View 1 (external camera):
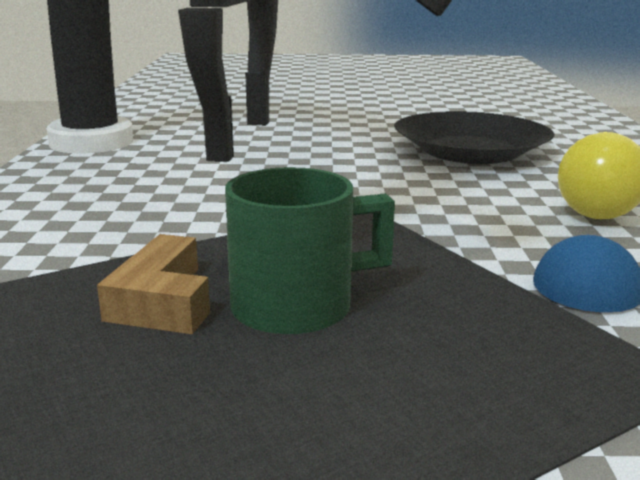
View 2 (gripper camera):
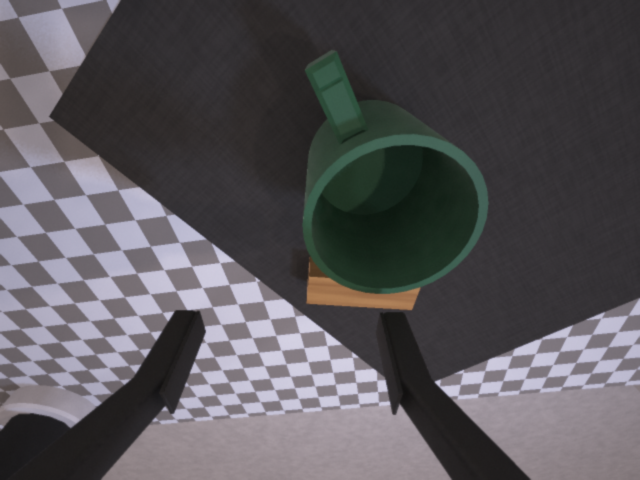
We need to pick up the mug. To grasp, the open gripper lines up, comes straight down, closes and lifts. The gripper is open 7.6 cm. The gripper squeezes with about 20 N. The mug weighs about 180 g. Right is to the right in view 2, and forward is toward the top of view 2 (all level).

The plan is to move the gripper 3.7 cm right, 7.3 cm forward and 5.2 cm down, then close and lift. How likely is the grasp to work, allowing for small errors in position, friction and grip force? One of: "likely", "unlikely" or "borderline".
likely

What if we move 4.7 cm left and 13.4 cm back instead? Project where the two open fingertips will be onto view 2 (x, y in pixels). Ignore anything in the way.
[178, 453] and [289, 453]

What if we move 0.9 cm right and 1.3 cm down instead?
[232, 299] and [392, 300]

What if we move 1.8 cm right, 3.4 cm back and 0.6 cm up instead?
[252, 377] and [409, 378]

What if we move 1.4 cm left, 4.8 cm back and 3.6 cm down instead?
[216, 328] and [336, 329]
